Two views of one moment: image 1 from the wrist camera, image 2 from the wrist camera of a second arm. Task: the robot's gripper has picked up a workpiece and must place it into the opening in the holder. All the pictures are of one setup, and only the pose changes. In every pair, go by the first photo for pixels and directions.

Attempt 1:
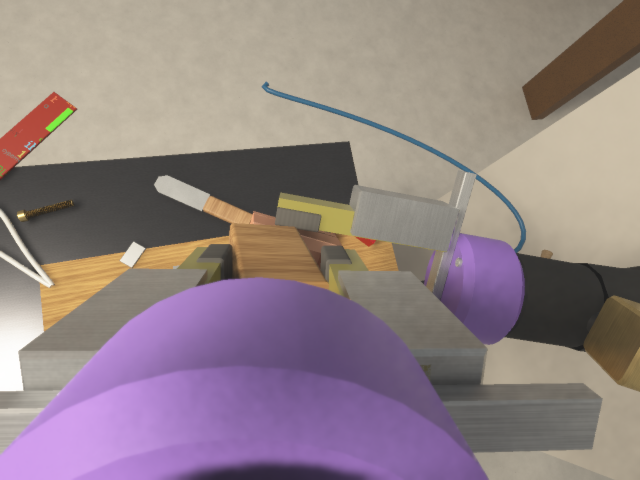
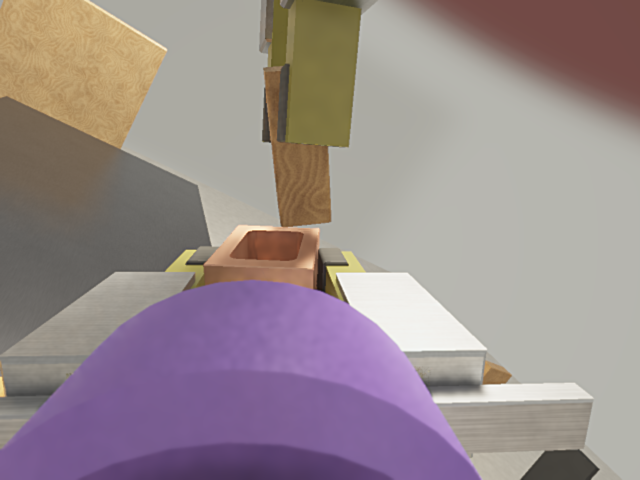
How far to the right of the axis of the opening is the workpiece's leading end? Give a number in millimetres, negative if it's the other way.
-11
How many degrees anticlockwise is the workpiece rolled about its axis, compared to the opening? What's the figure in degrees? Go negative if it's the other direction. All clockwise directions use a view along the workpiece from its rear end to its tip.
+11
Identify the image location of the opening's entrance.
(288, 267)
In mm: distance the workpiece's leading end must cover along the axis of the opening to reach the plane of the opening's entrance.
9 mm

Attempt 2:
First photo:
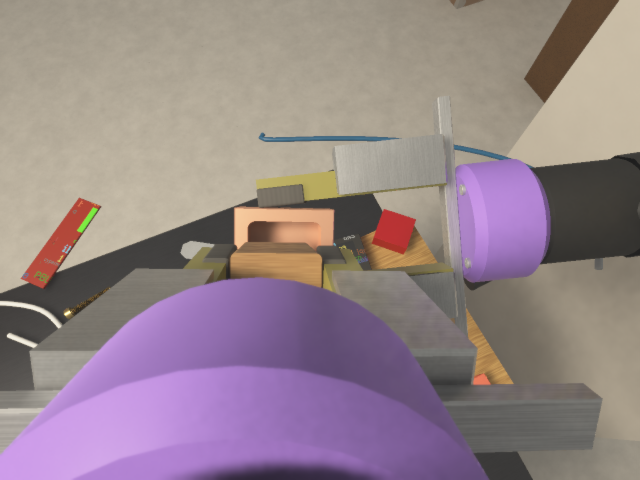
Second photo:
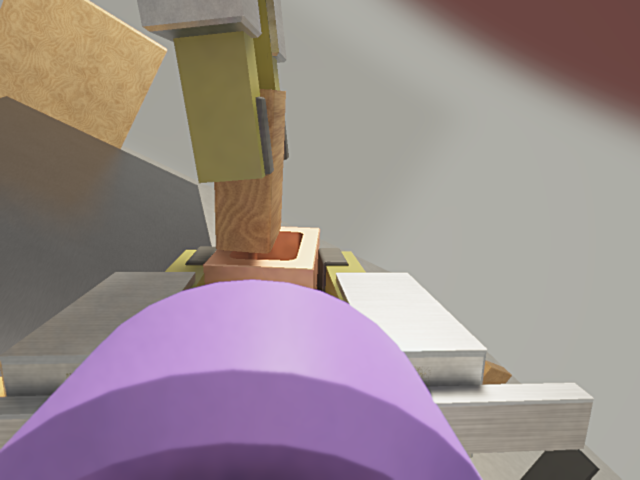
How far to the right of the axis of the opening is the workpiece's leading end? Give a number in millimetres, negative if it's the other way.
-4
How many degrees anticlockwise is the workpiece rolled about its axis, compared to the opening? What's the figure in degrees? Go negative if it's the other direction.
0
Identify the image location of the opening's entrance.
(284, 246)
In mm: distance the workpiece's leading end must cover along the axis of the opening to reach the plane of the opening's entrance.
1 mm

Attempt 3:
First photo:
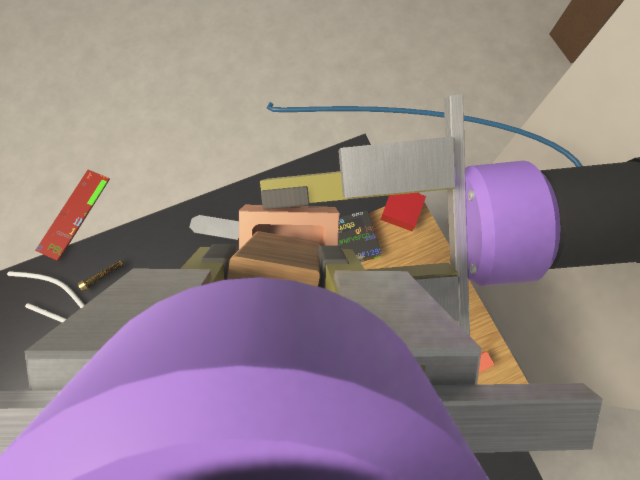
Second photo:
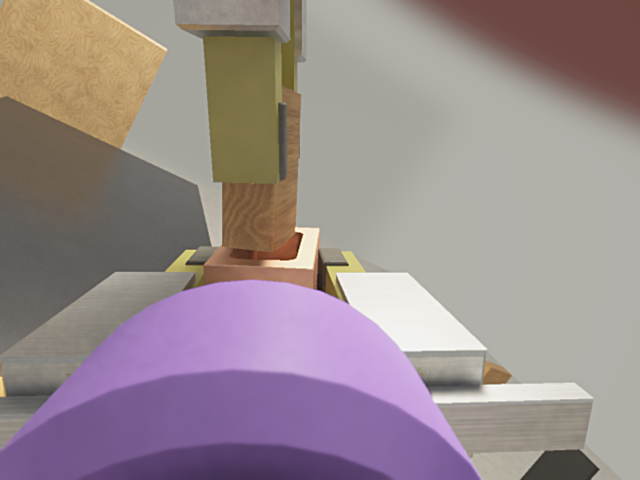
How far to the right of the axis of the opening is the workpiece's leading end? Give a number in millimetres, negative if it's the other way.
-2
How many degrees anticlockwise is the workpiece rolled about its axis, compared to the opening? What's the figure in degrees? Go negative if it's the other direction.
-8
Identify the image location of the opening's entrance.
(288, 248)
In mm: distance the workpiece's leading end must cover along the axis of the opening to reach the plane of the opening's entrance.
1 mm
